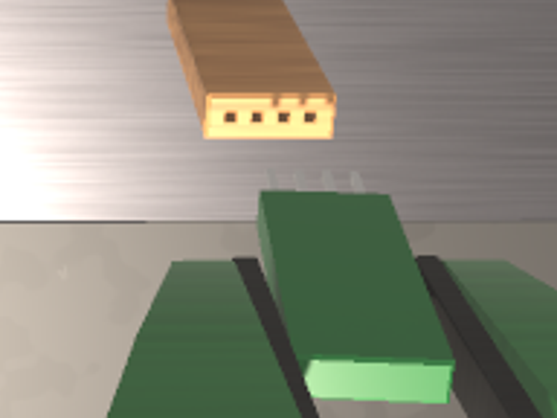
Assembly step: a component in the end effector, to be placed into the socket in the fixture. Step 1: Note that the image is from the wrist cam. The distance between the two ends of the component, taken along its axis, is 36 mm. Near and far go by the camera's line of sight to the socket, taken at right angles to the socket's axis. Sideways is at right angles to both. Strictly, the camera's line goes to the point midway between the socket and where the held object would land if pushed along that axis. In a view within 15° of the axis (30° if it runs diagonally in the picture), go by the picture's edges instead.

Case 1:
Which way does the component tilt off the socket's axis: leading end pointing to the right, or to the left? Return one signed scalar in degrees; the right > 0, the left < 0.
4
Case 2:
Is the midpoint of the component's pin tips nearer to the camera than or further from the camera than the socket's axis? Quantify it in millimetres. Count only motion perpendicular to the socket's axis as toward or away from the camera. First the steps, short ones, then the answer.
Leading end at (311, 173), socket at (270, 117)
Gap along the axis ≈ 6.5 mm
Pushed straight in, it lands at (298, 144)
Its miss has a component of 35.6 px further from the camera
Scale that way ≈ 9.39 px/mm
Offset = 35.6 / 9.39 = 3.8 mm
Answer: Further, 3.8 mm
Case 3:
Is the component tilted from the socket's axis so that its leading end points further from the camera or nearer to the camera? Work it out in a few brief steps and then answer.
Leading end at (311, 173)
30 mm back along its center line: (360, 340)
If it were straight, that would be at (394, 350)
The difference has a component of 21.2 px nearer to the camera
At about 11.45 px/mm, that's 21.2 / 11.45 = 1.9 mm
Its back end leans asin(1.9 / 30) = 4° that way, so its leading end points further from the camera
Answer: Further
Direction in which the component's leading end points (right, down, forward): [0.07, -0.37, 0.93]
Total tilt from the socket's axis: 5°
